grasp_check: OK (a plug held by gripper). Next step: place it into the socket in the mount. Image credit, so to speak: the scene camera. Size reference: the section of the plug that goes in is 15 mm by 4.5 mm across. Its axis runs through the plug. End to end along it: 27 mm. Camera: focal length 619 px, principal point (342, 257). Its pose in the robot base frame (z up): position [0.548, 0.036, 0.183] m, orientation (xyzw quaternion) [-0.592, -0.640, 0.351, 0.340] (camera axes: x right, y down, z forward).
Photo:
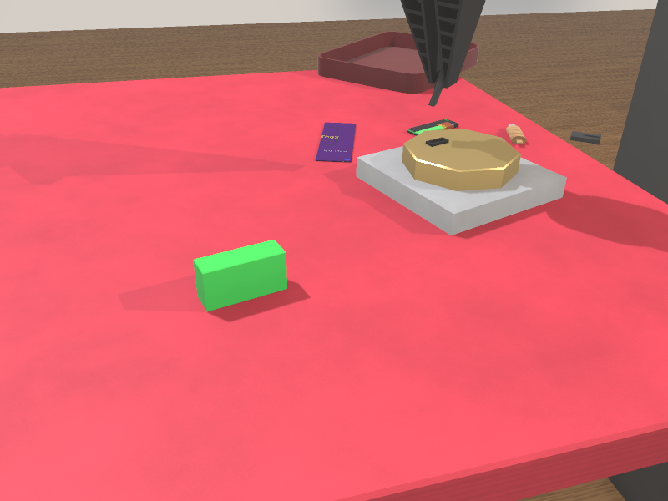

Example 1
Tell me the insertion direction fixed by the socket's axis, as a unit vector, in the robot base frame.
[0.00, 0.00, -1.00]
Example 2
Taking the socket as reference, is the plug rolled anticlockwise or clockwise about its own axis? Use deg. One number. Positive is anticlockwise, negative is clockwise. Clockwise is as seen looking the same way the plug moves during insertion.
39
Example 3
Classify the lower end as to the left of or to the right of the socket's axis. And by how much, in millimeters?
6.8 mm left
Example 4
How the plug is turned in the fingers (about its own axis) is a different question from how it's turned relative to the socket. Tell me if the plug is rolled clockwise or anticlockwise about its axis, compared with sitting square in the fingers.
anticlockwise
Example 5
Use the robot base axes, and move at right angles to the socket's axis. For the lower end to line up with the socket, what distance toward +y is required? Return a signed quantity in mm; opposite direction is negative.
6.4
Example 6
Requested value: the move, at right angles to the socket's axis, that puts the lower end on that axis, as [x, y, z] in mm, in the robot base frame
[4.6, 6.4, 0.0]
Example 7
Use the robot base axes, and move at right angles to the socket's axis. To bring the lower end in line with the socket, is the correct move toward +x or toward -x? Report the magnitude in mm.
4.6 mm +x
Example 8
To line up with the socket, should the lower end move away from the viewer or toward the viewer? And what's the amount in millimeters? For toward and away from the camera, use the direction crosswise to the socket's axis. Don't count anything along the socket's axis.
Unclear from this view: somewhere between 7.0 mm toward and 3.0 mm away. I'd look again from closer, or from another side.
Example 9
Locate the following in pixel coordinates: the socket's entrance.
(437, 140)
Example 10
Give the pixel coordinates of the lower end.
(432, 104)
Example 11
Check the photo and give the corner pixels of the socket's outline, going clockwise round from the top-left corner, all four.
(428, 141), (442, 137), (446, 139), (432, 143)
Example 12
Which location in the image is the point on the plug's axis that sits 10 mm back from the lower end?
(437, 92)
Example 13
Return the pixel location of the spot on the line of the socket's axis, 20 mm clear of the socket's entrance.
(440, 116)
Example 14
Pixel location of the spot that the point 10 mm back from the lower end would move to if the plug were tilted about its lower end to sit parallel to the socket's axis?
(433, 92)
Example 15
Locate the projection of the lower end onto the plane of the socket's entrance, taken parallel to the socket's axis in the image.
(429, 138)
